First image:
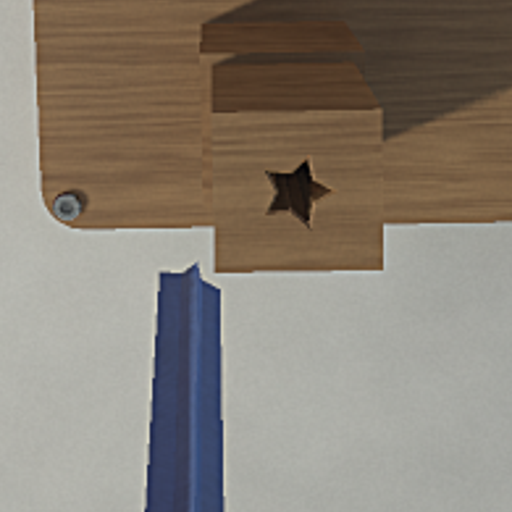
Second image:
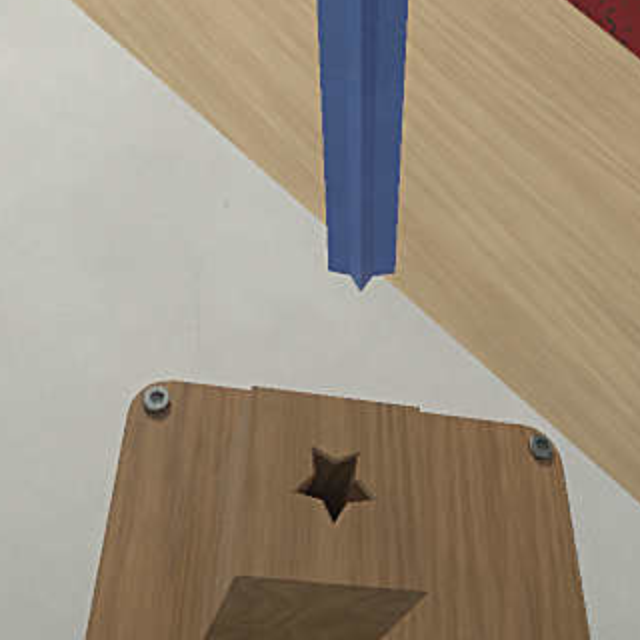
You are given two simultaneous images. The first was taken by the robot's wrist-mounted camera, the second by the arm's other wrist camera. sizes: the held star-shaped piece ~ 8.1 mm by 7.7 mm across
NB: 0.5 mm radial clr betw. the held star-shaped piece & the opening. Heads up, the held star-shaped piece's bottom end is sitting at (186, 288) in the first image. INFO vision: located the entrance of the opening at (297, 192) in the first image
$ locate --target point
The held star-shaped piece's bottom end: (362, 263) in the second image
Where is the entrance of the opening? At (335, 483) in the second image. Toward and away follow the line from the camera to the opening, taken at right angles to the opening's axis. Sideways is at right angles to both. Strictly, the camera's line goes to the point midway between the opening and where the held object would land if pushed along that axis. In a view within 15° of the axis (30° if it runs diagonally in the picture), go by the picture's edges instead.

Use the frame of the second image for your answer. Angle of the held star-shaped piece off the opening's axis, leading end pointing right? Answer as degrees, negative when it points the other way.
14
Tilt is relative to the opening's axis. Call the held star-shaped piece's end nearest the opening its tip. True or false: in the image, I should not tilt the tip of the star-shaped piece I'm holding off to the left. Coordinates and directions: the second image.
False
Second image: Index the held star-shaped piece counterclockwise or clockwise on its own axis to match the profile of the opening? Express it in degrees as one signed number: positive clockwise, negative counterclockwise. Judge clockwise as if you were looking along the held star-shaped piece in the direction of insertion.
-3
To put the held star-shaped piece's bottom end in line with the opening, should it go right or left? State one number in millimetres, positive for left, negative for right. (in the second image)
-9.9
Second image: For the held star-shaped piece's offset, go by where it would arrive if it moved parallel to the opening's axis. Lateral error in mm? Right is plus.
-9.9 mm
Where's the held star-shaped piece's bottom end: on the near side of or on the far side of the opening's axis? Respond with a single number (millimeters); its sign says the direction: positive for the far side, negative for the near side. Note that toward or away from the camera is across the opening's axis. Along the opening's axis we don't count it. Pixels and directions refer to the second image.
13.2
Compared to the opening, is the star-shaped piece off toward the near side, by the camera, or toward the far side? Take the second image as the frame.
Toward the far side, 13.2 mm.
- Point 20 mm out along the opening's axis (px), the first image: (308, 238)
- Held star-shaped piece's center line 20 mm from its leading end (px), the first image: (183, 399)
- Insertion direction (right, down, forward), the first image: [0.02, -0.13, 0.99]
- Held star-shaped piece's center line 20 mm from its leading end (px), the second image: (362, 151)
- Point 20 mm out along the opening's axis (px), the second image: (376, 415)
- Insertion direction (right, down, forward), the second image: [-0.26, 0.65, 0.71]
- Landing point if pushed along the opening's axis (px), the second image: (312, 371)
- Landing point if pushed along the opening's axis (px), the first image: (190, 218)
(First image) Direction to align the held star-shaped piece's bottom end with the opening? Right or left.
Right
